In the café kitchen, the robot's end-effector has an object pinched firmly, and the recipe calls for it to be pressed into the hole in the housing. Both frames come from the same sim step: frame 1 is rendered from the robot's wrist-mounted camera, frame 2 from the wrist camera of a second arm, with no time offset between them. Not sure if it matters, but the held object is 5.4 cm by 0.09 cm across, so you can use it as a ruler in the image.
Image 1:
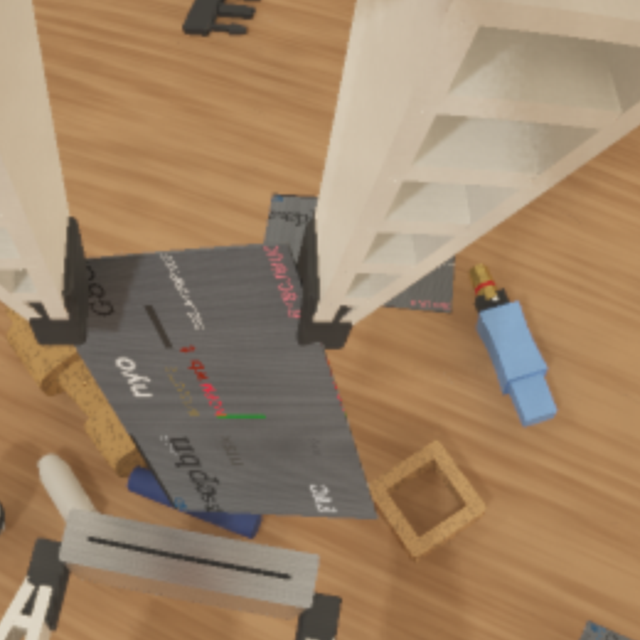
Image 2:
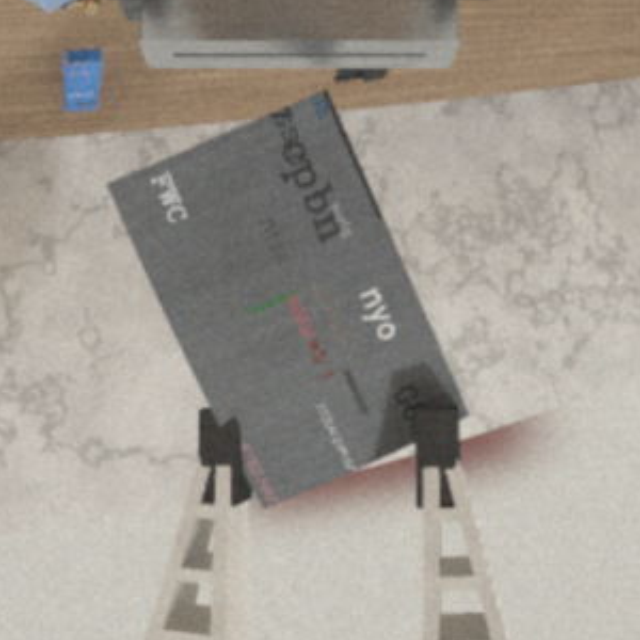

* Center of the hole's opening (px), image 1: [189, 558]
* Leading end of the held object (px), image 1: [272, 513]
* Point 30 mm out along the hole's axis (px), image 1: [189, 539]
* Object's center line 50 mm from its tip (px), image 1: [209, 382]
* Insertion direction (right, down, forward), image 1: [0.01, 0.32, 0.95]
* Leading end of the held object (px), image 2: [216, 136]
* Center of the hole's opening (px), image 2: [299, 54]
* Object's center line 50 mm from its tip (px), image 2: [306, 336]
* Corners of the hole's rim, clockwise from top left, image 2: [176, 53], [423, 53], [422, 56], [177, 56]
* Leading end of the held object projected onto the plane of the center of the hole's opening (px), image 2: [219, 78]
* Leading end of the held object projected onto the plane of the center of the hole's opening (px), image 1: [267, 524]
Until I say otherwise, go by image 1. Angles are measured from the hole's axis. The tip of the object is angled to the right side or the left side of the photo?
It is angled to the right side.
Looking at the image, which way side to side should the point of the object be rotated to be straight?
Left
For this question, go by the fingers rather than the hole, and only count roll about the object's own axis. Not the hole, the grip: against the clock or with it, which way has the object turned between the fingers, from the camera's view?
with
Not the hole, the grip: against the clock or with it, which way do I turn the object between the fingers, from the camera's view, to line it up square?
against
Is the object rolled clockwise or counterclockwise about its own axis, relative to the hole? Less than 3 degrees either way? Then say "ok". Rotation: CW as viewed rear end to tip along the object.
ok
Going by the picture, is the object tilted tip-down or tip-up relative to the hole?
tip-down
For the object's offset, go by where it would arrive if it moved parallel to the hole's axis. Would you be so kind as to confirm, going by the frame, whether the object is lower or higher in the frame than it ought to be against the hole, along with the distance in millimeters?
Higher, 9 mm
